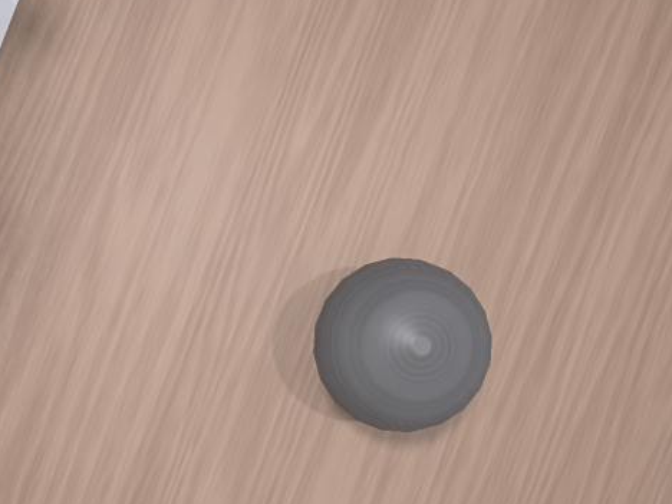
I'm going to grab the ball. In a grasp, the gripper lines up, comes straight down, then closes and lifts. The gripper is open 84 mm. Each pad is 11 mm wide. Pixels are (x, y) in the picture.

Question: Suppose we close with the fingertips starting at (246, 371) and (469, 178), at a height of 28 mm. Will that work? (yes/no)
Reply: no
